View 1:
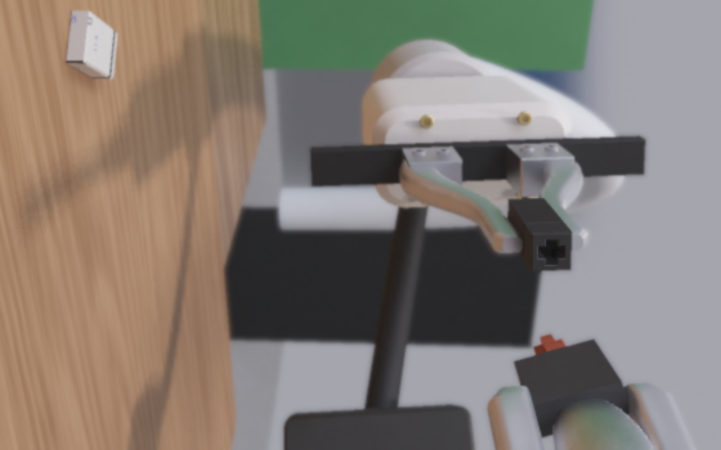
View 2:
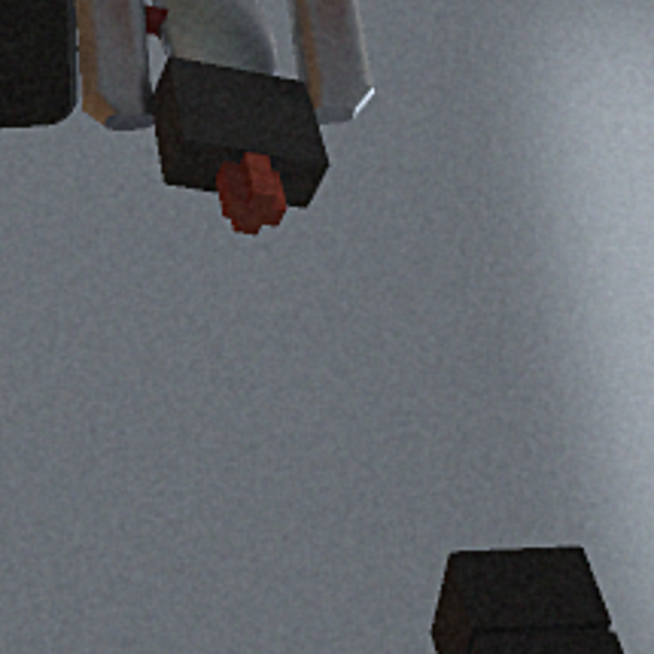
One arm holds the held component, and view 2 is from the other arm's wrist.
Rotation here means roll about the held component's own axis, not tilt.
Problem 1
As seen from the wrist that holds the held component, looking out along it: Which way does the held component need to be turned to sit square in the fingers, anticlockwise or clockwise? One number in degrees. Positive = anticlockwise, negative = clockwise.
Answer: -16

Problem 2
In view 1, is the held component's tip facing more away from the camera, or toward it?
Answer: Away
